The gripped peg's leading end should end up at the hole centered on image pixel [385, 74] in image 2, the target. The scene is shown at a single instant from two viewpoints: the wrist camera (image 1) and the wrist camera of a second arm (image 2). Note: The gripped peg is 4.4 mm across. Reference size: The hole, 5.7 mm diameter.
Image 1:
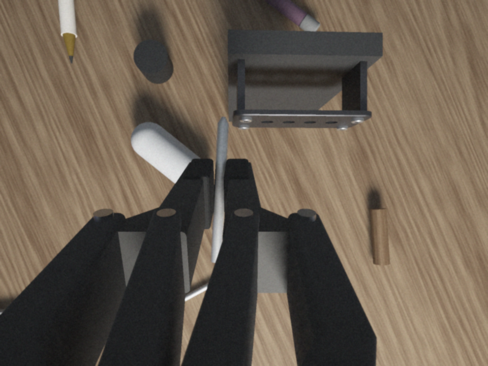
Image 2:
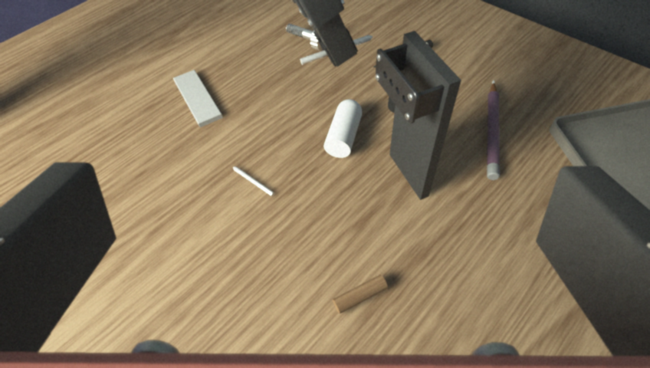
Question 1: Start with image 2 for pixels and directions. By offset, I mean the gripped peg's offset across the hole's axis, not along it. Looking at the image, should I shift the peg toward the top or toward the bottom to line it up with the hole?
Shift it toward the bottom of the image.

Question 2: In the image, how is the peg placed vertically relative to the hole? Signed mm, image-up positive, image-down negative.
+29 mm

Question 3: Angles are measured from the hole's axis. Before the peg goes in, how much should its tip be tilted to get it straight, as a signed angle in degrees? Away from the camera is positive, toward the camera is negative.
+5°

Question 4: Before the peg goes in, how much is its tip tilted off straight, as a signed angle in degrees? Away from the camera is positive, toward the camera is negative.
-5°

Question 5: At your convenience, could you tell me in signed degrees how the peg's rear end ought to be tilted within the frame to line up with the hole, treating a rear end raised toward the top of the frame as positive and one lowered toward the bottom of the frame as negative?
+2°
